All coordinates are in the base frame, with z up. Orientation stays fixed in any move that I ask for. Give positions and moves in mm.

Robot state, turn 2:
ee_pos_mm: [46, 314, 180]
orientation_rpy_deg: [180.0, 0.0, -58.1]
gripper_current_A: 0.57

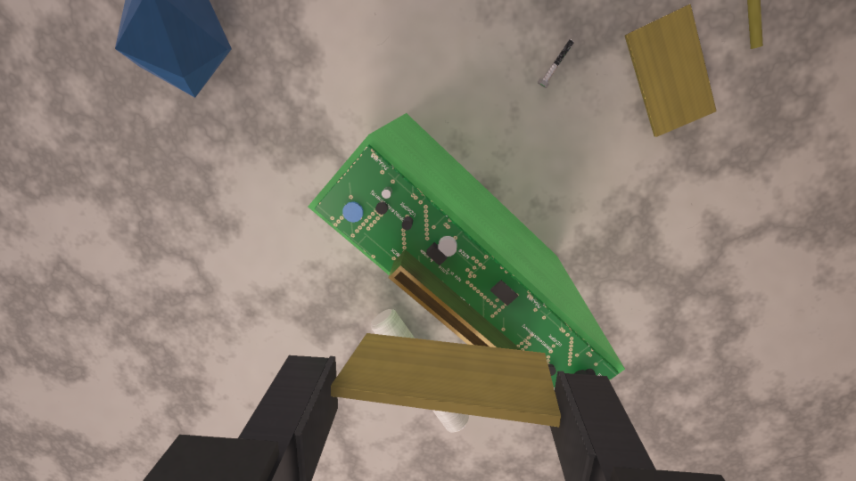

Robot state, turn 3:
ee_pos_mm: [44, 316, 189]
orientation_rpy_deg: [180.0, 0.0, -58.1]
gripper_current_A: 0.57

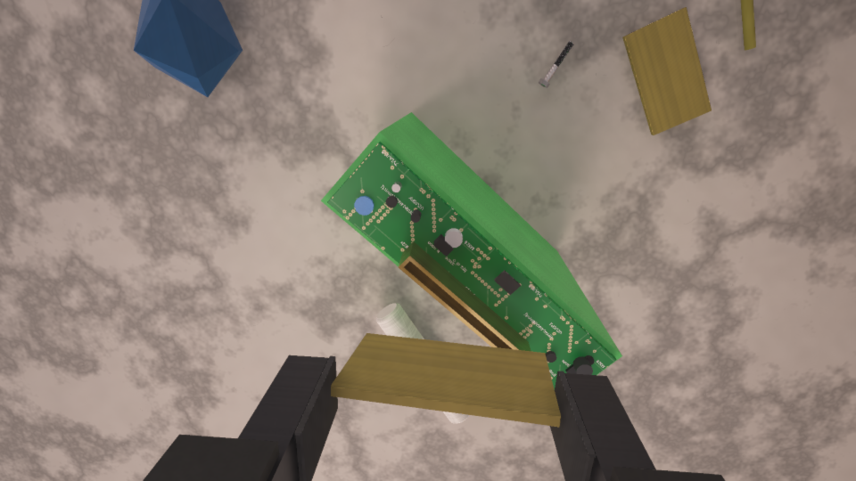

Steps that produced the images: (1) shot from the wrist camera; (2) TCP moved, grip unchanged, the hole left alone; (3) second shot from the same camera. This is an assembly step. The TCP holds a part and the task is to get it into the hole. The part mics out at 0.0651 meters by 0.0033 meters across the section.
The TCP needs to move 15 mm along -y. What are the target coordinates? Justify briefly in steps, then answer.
Now at [44, 316, 189]
Move by [0, -15, 0]
x: 44 + 0 = 44
y: 316 - 15 = 301
z: 189 + 0 = 189
Final answer: [44, 301, 189]
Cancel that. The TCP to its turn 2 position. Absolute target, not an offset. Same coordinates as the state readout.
[46, 314, 180]
